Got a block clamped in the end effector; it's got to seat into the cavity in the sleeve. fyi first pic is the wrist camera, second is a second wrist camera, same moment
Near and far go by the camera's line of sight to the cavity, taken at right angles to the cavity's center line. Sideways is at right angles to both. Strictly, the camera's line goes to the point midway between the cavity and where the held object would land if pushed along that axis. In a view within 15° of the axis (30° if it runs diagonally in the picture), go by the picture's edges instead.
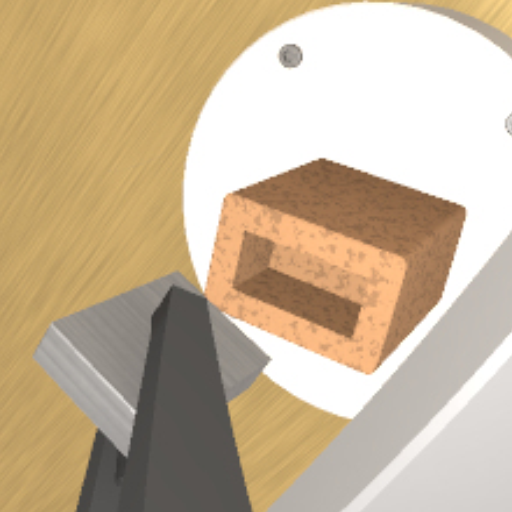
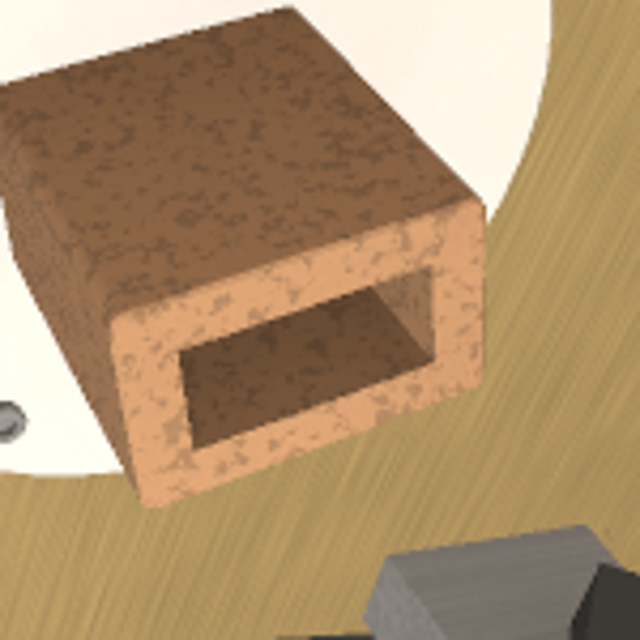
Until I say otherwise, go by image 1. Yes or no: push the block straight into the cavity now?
No. Roll the block 21° anticlockwise, as seen from its back end. Then guide it straight in.
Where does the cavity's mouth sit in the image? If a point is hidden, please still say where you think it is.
[297, 284]
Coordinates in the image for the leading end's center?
[214, 328]
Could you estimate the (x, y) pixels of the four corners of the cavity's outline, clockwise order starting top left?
[244, 230], [369, 278], [352, 339], [231, 288]
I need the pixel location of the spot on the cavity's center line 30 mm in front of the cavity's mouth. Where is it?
[211, 340]
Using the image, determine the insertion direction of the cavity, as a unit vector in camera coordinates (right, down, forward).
[0.54, -0.14, 0.83]
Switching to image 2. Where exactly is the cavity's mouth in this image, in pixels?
[312, 357]
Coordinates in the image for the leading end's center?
[475, 568]
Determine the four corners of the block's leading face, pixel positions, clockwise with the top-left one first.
[384, 552], [584, 522], [556, 581], [360, 616]
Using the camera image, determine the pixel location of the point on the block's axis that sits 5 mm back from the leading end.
[508, 610]
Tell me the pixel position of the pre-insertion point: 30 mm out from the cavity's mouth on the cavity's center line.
[478, 578]
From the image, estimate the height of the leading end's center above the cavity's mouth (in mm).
28.3
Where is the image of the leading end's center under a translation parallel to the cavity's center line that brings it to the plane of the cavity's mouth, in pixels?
[321, 363]
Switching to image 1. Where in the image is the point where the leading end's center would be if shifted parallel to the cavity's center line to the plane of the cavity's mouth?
[295, 277]
